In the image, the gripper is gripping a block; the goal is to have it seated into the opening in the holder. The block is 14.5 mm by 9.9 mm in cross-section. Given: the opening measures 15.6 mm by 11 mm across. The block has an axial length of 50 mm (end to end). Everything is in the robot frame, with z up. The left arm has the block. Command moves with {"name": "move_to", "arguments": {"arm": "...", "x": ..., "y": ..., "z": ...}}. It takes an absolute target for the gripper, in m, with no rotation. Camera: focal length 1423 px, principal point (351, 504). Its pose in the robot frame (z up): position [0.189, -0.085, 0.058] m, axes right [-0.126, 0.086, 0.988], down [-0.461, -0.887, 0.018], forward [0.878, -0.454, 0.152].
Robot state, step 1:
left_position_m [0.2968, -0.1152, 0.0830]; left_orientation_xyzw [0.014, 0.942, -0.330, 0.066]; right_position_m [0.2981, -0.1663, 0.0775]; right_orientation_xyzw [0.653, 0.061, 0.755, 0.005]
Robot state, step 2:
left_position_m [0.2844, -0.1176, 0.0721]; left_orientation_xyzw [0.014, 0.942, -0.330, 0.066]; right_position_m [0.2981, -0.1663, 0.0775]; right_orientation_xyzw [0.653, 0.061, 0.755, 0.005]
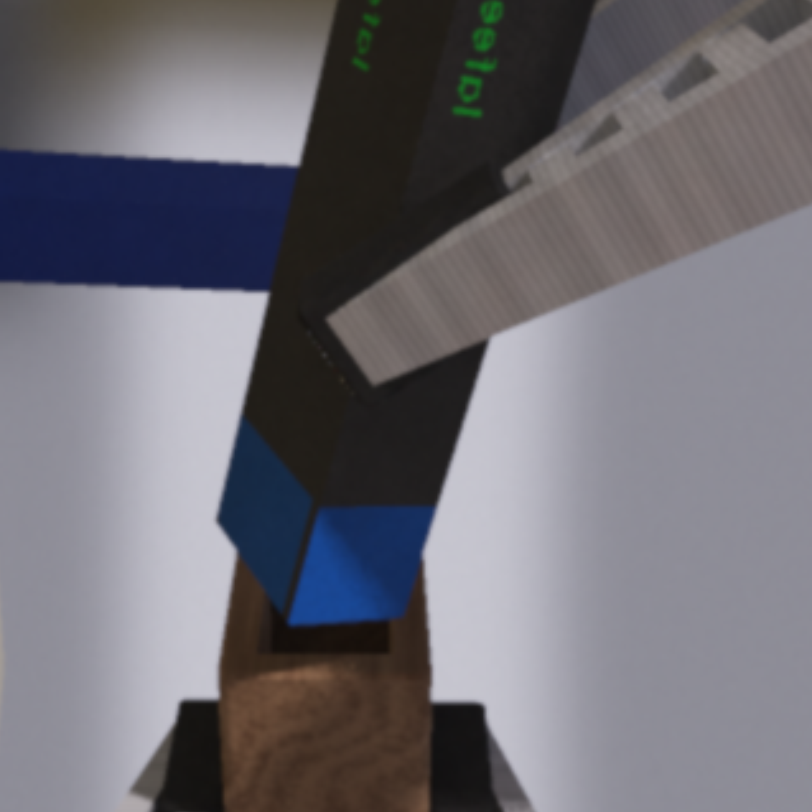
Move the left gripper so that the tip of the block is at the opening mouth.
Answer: {"name": "move_to", "arguments": {"arm": "left", "x": 0.2914, "y": -0.1243, "z": 0.0752}}
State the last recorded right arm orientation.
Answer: [0.653, 0.061, 0.755, 0.005]
